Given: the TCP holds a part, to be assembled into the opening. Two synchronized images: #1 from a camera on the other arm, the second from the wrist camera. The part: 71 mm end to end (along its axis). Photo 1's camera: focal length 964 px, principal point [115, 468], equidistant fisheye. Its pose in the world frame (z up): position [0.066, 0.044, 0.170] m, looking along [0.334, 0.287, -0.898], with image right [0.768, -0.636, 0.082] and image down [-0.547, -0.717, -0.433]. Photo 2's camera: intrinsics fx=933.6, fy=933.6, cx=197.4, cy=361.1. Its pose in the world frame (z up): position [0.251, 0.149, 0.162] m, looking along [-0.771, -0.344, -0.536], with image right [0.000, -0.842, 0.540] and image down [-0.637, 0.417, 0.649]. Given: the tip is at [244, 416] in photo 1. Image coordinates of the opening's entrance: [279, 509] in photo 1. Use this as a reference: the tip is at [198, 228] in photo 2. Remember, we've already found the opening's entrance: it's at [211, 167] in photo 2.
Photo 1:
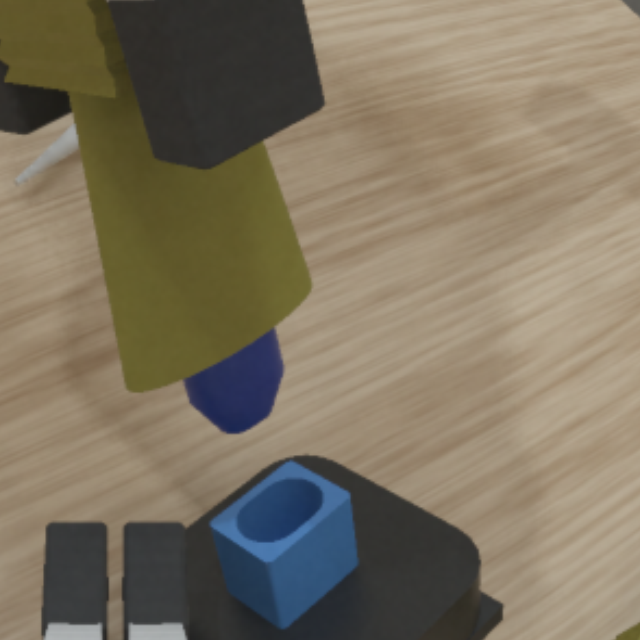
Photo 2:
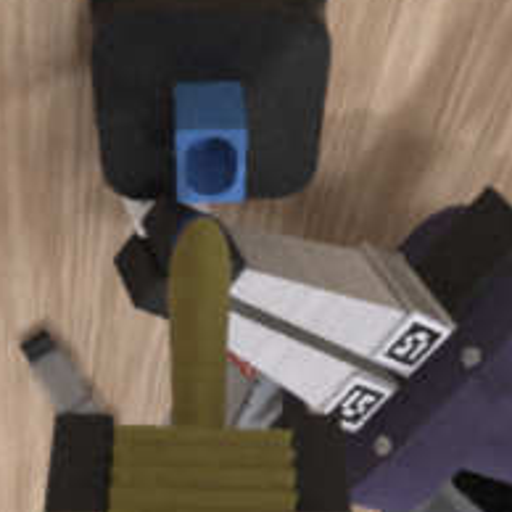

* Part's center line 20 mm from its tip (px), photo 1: [214, 298]
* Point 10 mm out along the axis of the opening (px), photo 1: [270, 461]
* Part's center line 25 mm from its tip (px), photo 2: [198, 327]
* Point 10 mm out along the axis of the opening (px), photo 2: [213, 200]
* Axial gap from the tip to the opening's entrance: 17.6 mm
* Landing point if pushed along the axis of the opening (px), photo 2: [195, 169]
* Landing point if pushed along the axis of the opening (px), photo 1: [263, 503]
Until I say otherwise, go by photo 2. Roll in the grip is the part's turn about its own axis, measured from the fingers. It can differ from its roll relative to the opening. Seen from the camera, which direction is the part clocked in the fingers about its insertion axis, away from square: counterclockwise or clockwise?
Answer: clockwise
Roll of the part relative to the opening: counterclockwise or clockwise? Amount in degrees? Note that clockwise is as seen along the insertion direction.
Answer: 3 degrees clockwise
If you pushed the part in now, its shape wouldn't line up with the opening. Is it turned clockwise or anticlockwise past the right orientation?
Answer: It's turned clockwise past it.
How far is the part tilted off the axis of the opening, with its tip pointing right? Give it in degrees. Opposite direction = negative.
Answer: 2
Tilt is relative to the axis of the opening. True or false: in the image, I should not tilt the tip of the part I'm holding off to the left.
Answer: False
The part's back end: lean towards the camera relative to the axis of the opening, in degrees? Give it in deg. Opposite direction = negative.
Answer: 0
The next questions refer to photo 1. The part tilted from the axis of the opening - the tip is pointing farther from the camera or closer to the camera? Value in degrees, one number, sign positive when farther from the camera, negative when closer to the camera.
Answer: -1
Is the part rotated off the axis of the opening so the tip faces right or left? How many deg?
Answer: 1 degree right
